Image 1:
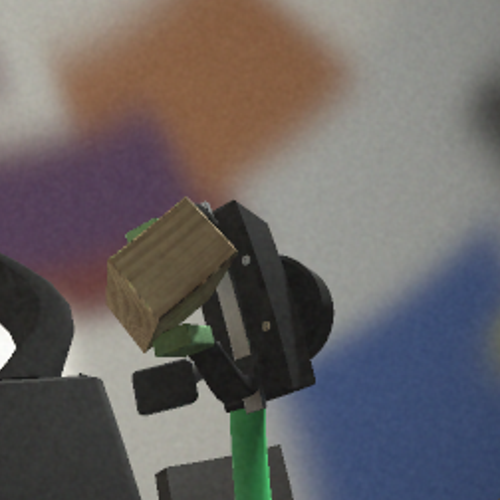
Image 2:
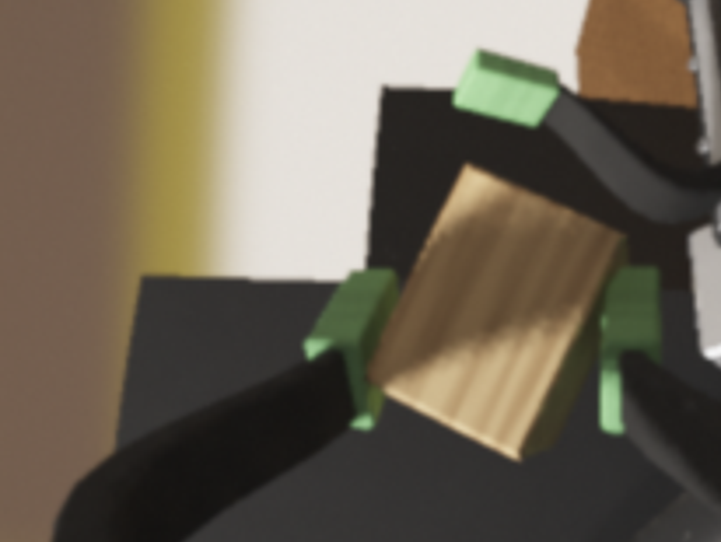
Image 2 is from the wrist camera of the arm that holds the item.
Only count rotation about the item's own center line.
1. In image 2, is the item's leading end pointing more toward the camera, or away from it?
away

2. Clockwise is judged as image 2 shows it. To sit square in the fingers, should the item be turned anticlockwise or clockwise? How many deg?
anticlockwise, 25.4 degrees

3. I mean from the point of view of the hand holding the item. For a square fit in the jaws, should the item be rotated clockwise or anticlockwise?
anticlockwise

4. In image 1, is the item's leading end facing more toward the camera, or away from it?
toward

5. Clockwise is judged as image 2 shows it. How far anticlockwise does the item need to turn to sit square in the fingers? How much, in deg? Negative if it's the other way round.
25.4

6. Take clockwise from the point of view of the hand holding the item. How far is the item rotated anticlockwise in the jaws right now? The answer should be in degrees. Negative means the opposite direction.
-25.4
